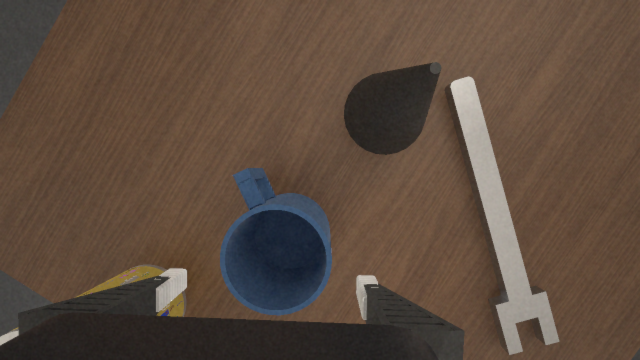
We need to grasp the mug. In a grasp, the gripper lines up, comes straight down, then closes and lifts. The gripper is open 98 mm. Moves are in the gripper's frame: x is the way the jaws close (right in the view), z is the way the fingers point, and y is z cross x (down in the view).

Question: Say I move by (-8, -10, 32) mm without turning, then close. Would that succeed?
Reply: Yes

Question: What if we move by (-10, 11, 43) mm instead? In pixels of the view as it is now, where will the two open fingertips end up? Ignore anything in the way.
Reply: (202, 269) and (336, 274)

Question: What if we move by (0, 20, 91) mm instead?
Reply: (236, 260) and (344, 264)
